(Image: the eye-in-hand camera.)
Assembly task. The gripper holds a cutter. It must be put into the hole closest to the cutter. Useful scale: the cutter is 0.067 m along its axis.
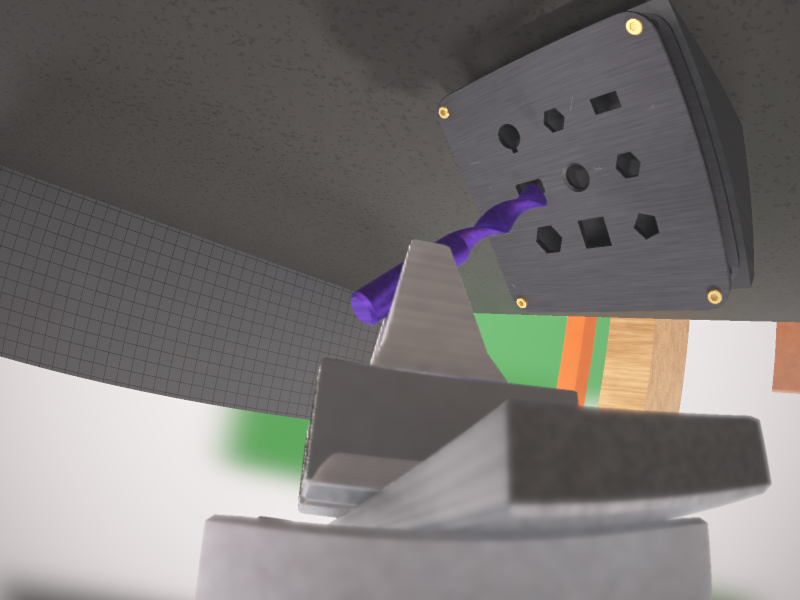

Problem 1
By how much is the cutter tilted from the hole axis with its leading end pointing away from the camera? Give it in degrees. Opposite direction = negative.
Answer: 0
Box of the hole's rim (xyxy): [564, 165, 587, 189]
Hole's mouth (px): (575, 177)
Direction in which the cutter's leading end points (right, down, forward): [0.71, -0.49, 0.50]
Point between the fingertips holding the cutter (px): (422, 258)
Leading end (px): (538, 194)
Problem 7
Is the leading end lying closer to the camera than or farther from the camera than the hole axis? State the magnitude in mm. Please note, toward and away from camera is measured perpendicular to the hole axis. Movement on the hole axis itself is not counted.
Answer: Farther, 0.7 mm
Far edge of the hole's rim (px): (566, 183)
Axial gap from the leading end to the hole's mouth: 21.3 mm
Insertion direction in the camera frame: [0.72, -0.48, 0.51]
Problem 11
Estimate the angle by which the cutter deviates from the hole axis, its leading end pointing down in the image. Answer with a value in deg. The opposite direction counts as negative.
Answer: 0
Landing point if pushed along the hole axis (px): (571, 174)
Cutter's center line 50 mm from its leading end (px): (420, 272)
